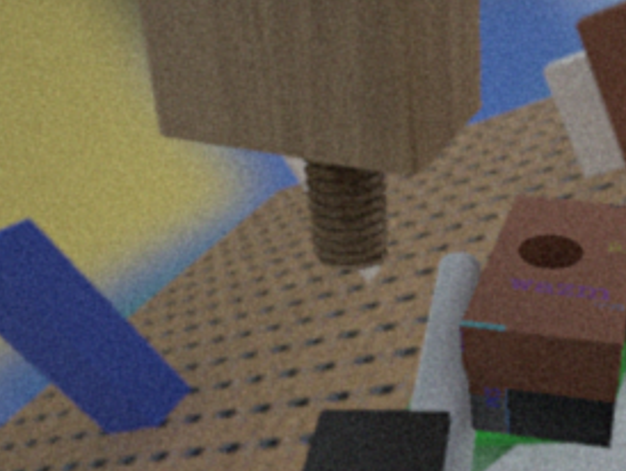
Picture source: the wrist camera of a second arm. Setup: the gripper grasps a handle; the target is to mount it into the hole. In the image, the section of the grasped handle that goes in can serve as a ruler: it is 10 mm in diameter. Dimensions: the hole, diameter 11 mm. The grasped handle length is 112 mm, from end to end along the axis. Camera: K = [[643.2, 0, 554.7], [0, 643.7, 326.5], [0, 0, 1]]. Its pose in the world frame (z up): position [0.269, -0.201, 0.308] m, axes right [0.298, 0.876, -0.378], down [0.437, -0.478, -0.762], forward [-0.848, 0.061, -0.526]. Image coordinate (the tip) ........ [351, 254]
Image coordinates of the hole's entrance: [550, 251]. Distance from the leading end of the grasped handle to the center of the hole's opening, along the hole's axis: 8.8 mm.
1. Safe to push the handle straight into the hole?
No. Tilt the handle's rear end 5° left and 3° toward the camera, pivoting on its tip. Move the handle 29 mm right and 12 mm away from the camera. Then slide it straight in.

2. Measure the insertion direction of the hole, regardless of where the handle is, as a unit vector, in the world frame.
[-0.19, -0.37, -0.91]

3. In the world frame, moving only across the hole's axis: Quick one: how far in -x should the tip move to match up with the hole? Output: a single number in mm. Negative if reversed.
8

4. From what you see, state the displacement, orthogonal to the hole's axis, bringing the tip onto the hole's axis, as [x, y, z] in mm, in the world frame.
[-7.7, 29.3, -10.2]
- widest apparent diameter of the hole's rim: 66 px
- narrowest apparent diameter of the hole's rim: 34 px
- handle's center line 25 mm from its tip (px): [336, 61]
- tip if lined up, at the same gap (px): [552, 203]
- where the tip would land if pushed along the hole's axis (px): [361, 306]
